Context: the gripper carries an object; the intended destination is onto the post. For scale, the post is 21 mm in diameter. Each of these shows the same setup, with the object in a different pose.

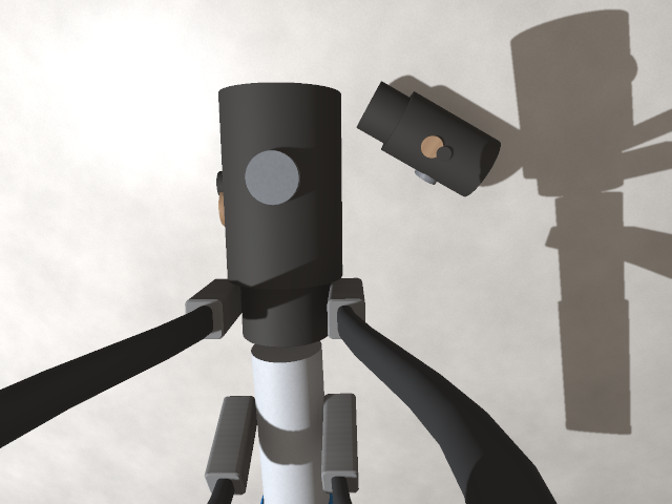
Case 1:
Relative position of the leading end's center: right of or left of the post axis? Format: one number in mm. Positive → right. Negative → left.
0.5
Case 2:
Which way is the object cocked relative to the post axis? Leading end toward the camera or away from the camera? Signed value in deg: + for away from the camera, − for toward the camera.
-3
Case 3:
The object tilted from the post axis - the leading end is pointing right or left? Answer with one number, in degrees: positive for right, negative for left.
-2
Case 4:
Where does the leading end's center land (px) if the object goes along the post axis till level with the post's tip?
(288, 342)

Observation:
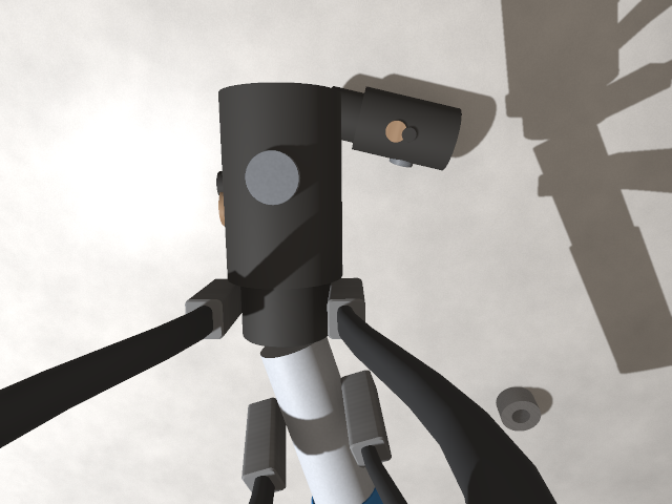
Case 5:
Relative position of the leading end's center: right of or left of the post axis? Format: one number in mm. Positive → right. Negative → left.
-0.5
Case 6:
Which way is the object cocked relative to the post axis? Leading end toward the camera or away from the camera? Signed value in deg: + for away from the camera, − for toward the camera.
4
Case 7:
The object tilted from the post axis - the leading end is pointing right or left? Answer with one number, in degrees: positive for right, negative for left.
-17
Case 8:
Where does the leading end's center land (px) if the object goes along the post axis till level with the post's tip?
(291, 343)

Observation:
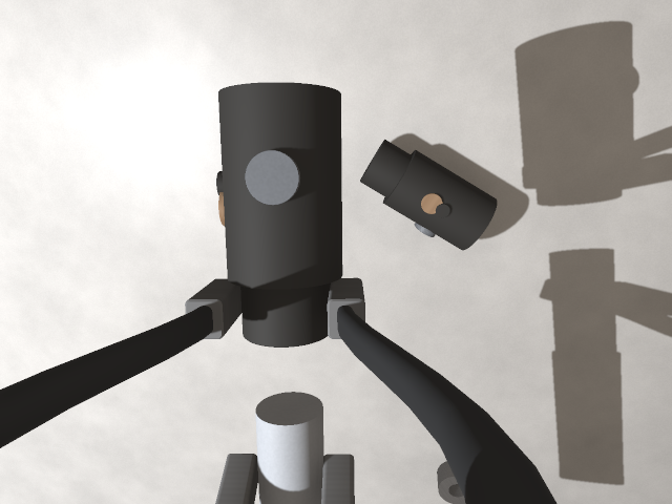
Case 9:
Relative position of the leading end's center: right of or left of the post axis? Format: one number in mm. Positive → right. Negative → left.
0.0
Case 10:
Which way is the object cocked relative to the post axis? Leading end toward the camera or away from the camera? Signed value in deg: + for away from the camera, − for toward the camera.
0
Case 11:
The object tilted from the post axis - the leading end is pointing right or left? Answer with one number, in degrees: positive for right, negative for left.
0
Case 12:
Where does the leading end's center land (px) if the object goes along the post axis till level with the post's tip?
(289, 407)

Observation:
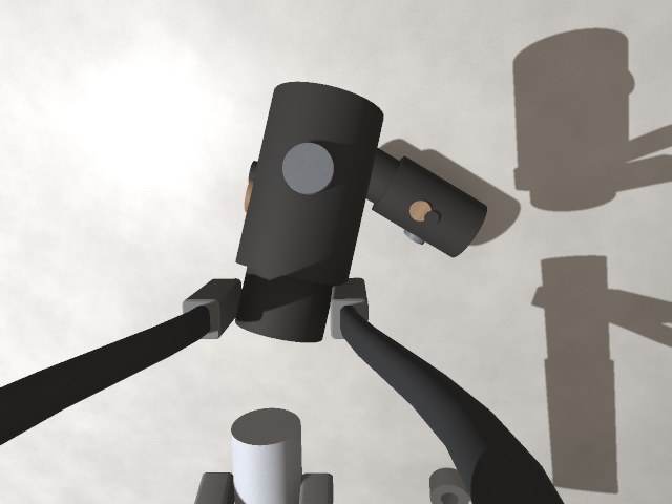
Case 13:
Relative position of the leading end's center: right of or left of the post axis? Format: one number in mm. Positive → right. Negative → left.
4.8
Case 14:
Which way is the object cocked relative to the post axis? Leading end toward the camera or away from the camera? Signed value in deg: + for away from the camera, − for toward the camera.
-8
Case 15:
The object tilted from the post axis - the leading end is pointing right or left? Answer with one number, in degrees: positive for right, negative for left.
-14
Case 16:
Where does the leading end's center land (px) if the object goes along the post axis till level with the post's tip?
(282, 420)

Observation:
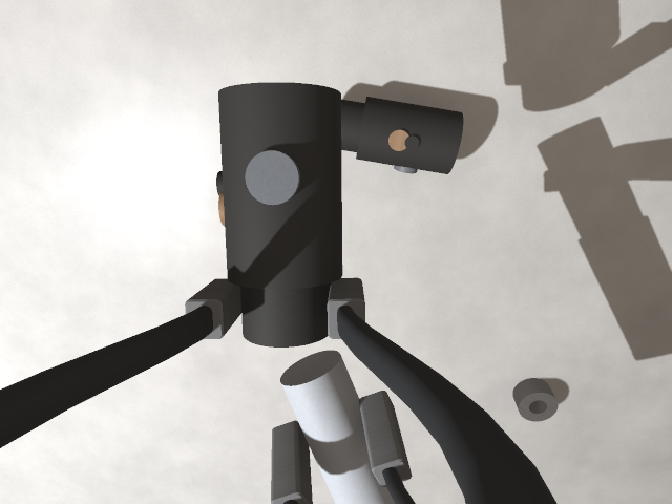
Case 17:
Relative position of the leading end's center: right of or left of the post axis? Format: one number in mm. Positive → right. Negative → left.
-2.2
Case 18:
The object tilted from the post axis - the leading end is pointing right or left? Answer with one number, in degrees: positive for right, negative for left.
-21
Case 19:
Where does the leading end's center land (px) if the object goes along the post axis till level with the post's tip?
(306, 376)

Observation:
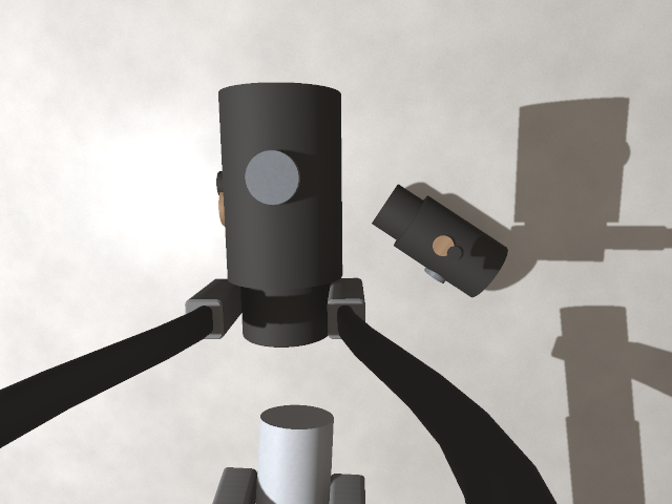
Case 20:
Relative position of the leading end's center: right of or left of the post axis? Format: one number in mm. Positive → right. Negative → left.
-4.1
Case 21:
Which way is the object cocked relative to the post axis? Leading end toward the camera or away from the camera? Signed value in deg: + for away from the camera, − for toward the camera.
11
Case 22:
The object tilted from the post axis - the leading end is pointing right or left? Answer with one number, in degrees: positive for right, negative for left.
4
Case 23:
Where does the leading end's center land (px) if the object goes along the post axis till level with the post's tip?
(283, 407)

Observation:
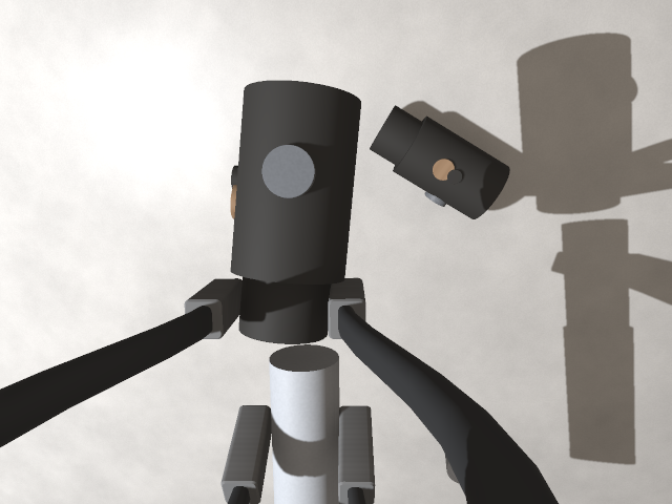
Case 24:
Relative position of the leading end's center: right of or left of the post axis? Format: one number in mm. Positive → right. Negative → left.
-6.0
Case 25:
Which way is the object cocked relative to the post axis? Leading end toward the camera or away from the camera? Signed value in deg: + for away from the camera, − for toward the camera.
-4
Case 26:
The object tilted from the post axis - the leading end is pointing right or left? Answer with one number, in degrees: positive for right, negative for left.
-6
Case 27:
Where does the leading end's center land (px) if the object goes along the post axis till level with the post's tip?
(284, 355)

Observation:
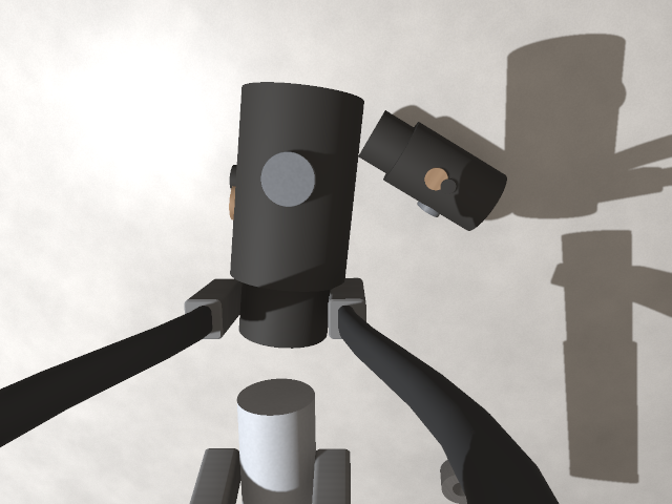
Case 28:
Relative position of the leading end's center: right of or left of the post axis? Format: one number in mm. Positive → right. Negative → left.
2.6
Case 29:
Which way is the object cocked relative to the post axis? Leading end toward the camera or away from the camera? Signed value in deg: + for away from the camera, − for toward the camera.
1
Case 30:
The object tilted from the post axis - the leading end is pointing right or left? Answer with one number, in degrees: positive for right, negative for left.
-6
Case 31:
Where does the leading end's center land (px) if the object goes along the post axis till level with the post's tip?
(284, 369)
